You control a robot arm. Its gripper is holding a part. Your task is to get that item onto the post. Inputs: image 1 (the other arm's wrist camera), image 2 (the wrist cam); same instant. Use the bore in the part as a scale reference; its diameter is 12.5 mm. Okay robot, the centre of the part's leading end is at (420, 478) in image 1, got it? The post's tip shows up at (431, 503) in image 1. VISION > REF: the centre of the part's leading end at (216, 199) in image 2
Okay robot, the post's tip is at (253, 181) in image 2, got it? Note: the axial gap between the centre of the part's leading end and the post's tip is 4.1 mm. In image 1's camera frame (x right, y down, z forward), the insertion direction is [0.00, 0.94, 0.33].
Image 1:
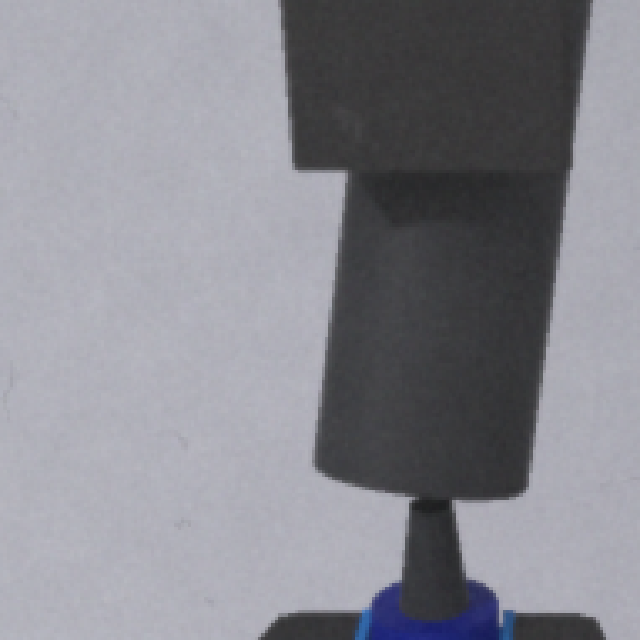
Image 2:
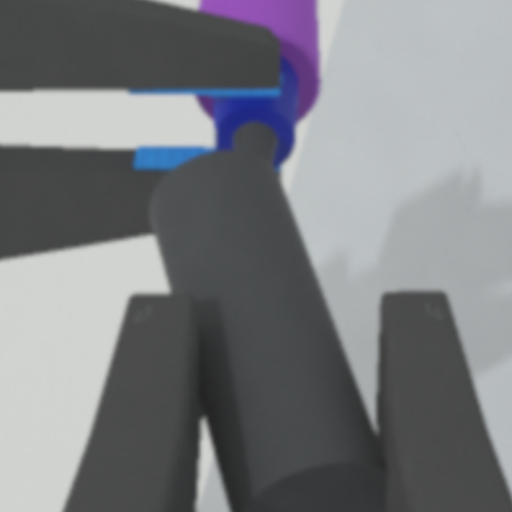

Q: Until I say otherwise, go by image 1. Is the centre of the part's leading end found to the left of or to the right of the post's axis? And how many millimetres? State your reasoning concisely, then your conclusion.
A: Leading end at (420, 478), post at (431, 503)
Gap along the axis ≈ 4.1 mm
Pushed straight on, it lands at (422, 527)
Its miss has a component of 10.1 px left
Scale that way ≈ 12.84 px/mm
Offset = 10.1 / 12.84 = 0.8 mm
So: 0.8 mm left
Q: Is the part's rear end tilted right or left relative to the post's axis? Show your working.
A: Leading end at (420, 478)
20 mm back along its center line: (453, 218)
If it were straight, that would be at (411, 224)
The difference has a component of 42.2 px right
At about 13.65 px/mm, that's 42.2 / 13.65 = 3.1 mm
Its rear end leans asin(3.1 / 20) = 9° that way, so its leading end points left
So: right
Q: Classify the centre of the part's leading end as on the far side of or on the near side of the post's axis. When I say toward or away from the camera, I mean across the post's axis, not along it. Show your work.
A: Image 1: leading end at (420, 478), post at (431, 503)
Image 2: leading end at (216, 199), post at (253, 181)
Let g be the gap along the axis, d the offset away from image 1's camera, and s the offset to the right in image 1
s ≈ -0.8 mm
In image 1 it looks 1.9 mm out along the axis: 0.91 g + 0.41 d = 1.9
In image 2 it looks -4.5 mm across the axis (right is positive): 0.99 d + 0.15 s = -4.5
Solving: g = 4.1 mm, d = -4.4 mm
So: near side
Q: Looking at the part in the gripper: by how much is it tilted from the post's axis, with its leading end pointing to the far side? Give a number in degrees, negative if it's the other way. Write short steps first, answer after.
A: If it were straight, the part would be seen about 66° from end-on
It's seen about 80° from end-on
Its rear end leans 80 - 66 = 14° to the far side, so its leading end points to the near side
So: -14
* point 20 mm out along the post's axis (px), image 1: (423, 262)
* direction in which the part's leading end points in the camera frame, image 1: [-0.13, 0.99, 0.09]
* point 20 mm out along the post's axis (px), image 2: (251, 285)
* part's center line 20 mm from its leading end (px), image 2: (254, 320)
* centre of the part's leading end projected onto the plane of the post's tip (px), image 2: (217, 179)
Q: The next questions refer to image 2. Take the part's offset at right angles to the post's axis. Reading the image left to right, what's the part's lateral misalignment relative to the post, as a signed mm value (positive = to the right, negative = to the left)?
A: -4.5 mm
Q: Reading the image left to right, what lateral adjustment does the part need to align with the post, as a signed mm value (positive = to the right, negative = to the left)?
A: +4.5 mm
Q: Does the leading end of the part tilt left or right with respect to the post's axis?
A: left
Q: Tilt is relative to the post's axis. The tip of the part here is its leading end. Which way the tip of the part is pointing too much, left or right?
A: It points too much to the left.
